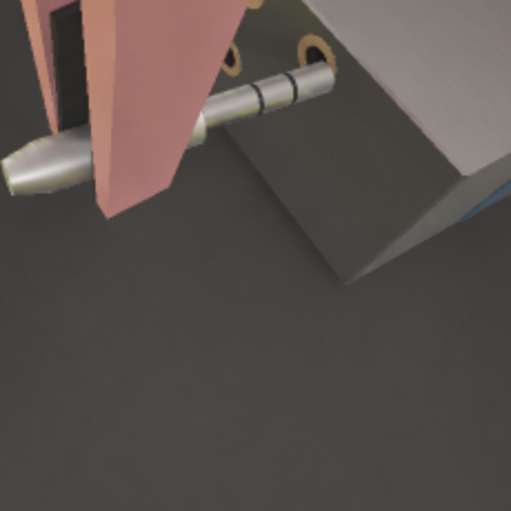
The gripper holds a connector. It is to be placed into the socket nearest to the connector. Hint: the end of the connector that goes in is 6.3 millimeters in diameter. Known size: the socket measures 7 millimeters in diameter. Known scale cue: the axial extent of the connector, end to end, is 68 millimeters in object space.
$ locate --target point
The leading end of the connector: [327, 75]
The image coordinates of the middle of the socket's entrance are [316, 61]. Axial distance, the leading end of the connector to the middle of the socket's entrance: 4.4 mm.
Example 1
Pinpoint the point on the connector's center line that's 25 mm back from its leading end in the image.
[216, 111]
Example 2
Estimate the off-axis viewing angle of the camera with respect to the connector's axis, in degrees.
56
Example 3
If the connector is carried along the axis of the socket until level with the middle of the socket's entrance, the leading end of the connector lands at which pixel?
[345, 67]
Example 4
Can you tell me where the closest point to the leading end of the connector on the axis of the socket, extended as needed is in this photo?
[299, 69]
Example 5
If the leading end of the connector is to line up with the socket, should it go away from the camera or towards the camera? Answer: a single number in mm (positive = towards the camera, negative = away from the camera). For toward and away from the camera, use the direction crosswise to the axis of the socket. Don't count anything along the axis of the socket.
-7.7
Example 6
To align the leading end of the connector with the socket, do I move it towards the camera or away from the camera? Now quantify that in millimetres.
7.7 mm away
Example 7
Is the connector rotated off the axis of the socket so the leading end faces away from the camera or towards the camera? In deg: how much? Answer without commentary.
0°
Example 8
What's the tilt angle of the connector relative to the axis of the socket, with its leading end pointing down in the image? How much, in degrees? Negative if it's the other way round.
+8
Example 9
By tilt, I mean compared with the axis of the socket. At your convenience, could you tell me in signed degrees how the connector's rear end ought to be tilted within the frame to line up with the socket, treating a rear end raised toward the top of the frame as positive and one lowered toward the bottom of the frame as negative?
-8°
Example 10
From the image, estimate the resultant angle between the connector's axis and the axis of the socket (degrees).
8
